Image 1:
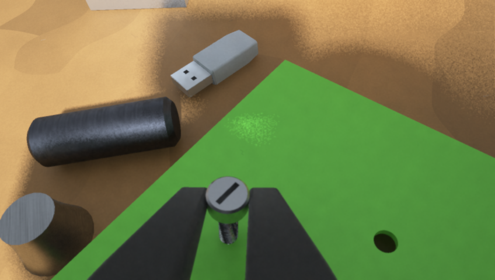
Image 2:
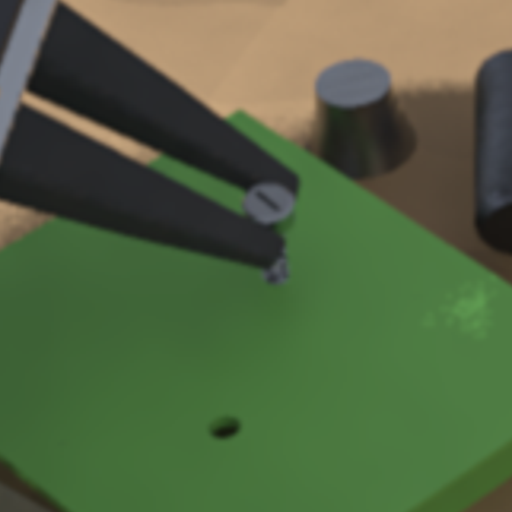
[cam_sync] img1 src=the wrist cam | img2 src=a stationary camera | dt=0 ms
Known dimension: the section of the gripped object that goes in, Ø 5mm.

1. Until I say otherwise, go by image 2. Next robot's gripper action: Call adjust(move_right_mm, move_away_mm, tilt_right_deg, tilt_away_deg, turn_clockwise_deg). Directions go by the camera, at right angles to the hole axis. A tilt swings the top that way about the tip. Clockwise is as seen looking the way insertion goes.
adjust(-14.1, -37.3, -2, 8, 0)
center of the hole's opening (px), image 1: (385, 241)
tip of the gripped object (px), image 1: (228, 235)
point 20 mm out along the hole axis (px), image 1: (406, 207)
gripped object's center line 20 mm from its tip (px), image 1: (227, 195)
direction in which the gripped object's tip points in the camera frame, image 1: [-0.03, 0.64, 0.76]
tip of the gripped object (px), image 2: (276, 276)
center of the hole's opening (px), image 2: (224, 427)
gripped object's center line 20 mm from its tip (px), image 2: (268, 205)
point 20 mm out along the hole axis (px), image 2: (209, 345)
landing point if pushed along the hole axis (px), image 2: (277, 282)
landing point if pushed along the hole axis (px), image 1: (229, 237)
